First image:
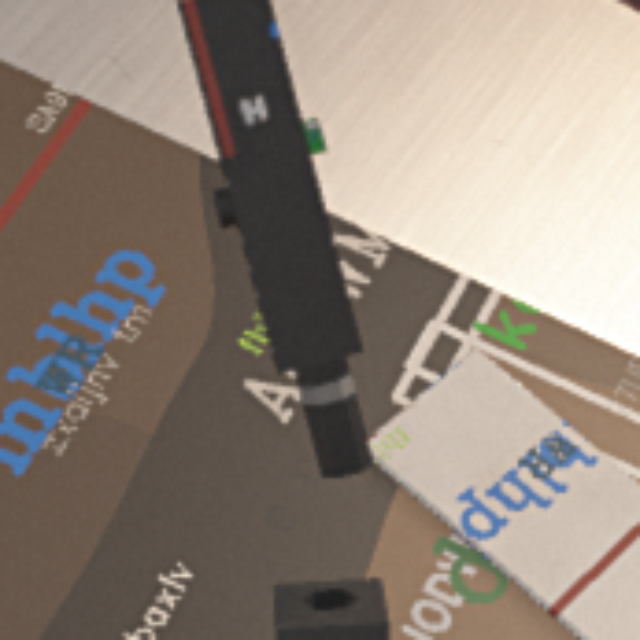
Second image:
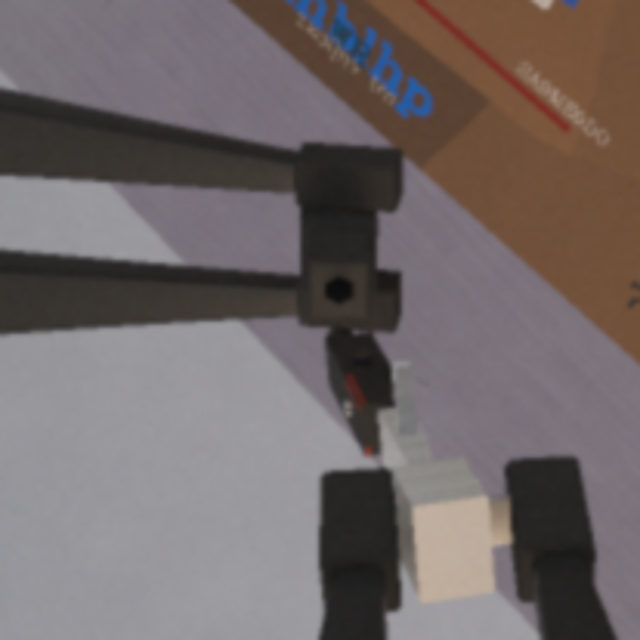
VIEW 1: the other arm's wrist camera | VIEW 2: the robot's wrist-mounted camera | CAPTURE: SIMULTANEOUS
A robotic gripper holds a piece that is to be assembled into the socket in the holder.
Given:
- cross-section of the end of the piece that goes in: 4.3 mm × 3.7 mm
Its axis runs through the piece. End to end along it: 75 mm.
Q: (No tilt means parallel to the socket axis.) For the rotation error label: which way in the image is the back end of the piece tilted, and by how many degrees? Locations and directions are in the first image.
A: Left, 12.1°
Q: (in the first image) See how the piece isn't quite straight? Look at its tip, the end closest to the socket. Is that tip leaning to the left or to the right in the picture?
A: Right
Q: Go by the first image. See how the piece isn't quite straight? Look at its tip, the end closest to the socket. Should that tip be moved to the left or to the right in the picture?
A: Left
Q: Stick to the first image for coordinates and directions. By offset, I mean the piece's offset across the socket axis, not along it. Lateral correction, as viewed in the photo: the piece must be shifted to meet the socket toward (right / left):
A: Left
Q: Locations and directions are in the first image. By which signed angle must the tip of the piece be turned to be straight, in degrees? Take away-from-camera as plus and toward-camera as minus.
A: +8.4°
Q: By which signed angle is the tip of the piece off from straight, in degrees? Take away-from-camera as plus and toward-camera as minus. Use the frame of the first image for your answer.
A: -8.4°
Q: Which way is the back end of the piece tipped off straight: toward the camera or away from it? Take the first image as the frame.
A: The back end is tipped away from the camera.
